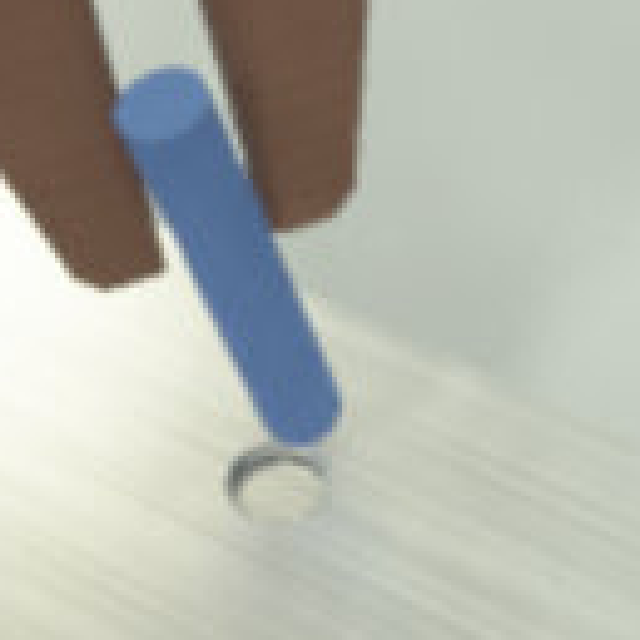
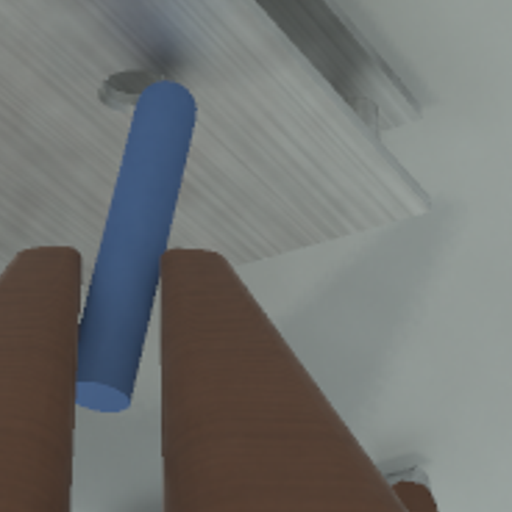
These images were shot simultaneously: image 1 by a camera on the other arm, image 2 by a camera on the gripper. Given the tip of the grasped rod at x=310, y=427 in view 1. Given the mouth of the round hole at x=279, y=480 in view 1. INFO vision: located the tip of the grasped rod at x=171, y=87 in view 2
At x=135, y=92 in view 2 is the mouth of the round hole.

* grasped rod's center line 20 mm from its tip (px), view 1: x=222, y=236
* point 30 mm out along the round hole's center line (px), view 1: x=231, y=146
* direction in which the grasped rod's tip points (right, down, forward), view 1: [0.20, 0.56, 0.80]
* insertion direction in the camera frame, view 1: [0.02, 0.64, 0.77]
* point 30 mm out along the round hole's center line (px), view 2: x=132, y=386
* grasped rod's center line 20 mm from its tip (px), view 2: x=126, y=273
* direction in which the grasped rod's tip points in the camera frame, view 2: [0.20, -0.84, 0.50]
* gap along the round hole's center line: 1.1 mm
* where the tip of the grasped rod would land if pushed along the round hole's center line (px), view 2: x=171, y=77
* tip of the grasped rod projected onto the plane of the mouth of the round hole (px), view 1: x=311, y=438
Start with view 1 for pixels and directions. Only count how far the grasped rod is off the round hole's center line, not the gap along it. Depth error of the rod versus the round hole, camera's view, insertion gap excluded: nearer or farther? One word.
farther
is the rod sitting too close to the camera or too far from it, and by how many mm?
too far from the camera, 3.3 mm
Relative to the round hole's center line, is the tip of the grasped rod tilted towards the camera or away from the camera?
away
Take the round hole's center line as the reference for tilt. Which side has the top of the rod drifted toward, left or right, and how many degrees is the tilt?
Left, 11°
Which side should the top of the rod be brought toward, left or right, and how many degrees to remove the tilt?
Right, 11°
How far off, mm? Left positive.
-2.5 mm
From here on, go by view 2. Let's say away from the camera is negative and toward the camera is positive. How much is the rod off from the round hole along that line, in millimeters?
+2.4 mm
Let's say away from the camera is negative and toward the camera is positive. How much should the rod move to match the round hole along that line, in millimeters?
-2.4 mm
